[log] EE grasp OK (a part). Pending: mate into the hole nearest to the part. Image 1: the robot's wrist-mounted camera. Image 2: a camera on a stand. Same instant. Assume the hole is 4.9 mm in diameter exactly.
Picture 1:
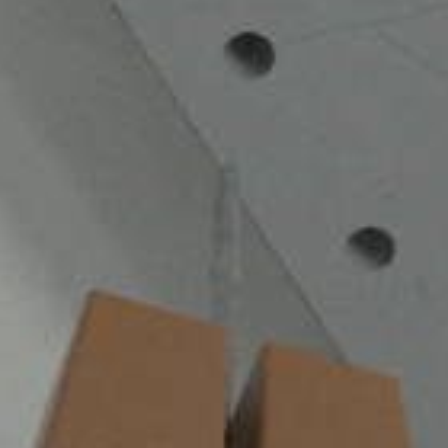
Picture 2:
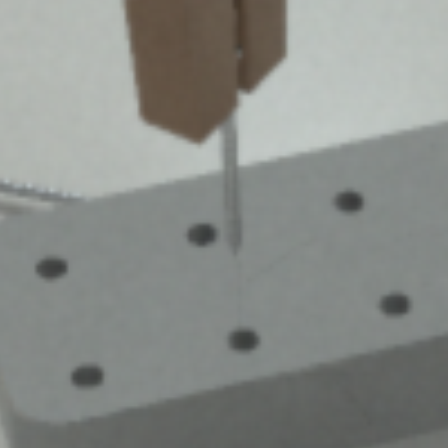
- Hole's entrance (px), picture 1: (248, 55)
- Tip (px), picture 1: (230, 162)
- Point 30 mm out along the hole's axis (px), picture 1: (237, 244)
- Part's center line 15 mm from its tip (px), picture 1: (223, 270)
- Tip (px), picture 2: (235, 256)
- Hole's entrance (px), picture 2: (243, 340)
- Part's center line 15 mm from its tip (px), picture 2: (231, 180)
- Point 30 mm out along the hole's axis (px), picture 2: (233, 193)
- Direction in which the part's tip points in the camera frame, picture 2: [0.00, 0.70, 0.71]
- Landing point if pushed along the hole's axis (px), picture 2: (241, 344)
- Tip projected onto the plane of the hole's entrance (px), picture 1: (237, 55)
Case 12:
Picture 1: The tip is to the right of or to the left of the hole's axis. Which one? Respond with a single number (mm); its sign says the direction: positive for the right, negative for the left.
-1.0
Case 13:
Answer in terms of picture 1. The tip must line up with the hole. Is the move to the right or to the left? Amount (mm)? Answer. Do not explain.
1.0 mm right
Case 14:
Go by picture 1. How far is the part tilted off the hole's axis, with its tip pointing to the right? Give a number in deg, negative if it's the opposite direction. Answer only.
0
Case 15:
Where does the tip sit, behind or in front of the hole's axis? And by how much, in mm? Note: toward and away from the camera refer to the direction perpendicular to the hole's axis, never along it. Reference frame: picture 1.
0.0 mm
